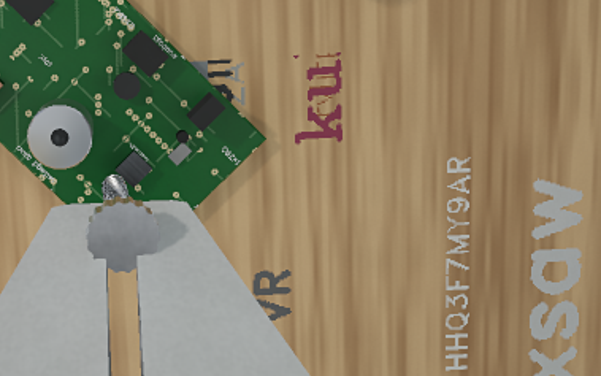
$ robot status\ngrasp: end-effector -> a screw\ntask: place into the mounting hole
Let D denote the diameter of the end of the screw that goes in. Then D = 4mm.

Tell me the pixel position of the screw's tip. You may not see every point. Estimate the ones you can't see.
(114, 186)

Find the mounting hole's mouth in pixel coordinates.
(59, 137)

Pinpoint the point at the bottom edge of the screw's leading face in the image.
(113, 198)

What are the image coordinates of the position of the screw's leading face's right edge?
(126, 186)

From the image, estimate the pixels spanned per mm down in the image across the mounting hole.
3.7

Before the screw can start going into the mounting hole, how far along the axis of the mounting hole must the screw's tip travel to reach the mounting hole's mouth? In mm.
Hard to tell from nearly end-on: about 69 to 91 mm. A look from the side would help.

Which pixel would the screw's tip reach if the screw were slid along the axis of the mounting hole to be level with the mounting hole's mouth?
(112, 115)

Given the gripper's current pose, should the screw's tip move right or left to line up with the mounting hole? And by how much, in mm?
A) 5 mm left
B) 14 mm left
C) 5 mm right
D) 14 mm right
B

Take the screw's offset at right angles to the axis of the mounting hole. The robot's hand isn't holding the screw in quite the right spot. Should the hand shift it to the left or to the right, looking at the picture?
It should shift it to the left.

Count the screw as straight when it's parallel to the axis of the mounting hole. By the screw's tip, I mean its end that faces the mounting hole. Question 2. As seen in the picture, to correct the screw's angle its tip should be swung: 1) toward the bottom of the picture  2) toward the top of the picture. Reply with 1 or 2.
1

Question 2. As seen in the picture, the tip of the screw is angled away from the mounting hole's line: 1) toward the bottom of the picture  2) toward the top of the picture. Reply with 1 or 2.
2

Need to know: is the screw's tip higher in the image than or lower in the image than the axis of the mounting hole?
Higher

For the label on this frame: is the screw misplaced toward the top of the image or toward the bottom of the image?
Top

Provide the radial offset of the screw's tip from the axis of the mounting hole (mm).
16
